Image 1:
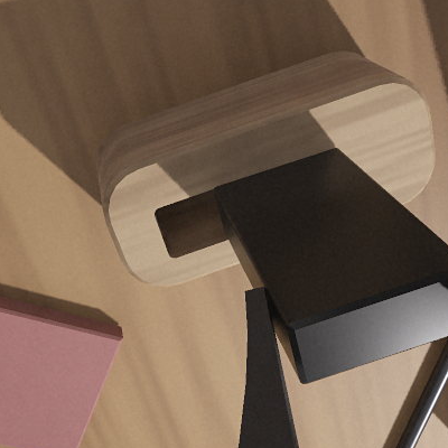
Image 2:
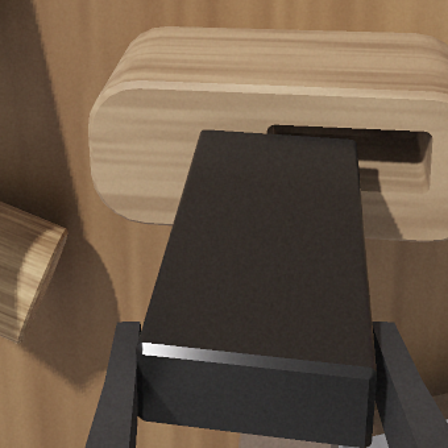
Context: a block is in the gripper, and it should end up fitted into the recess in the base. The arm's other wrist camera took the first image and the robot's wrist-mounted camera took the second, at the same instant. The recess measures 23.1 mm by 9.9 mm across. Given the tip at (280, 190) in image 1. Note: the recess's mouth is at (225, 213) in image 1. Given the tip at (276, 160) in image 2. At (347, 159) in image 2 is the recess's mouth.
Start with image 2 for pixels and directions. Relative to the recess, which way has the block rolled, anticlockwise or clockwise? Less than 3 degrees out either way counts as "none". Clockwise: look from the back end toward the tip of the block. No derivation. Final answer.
none

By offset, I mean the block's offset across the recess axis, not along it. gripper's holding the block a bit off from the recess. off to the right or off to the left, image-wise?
to the left

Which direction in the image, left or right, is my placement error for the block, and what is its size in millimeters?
Left, 10.1 mm

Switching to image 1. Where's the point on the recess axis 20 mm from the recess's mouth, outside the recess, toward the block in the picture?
(253, 265)

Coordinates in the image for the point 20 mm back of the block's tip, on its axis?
(317, 238)

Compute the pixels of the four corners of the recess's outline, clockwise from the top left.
(152, 210), (282, 164), (295, 216), (170, 260)

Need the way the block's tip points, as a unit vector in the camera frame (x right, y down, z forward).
[-0.19, -0.47, 0.86]

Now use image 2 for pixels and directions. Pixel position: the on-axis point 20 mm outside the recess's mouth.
(352, 241)

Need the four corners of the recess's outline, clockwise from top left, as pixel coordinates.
(266, 124), (433, 131), (429, 194), (266, 185)

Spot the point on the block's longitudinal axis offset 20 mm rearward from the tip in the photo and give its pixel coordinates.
(268, 241)

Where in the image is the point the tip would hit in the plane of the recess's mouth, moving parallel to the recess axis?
(276, 160)

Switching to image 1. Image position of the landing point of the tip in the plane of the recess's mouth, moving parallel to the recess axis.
(280, 190)
